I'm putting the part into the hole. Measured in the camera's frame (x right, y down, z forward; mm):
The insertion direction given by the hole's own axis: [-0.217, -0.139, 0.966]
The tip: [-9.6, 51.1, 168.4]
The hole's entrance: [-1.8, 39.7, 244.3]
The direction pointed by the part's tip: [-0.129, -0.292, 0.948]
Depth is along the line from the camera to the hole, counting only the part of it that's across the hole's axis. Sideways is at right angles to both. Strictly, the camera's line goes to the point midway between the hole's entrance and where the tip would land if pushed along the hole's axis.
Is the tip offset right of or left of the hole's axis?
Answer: left

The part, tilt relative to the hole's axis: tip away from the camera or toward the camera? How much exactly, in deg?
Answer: 6 deg toward

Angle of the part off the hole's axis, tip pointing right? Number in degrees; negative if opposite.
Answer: +8
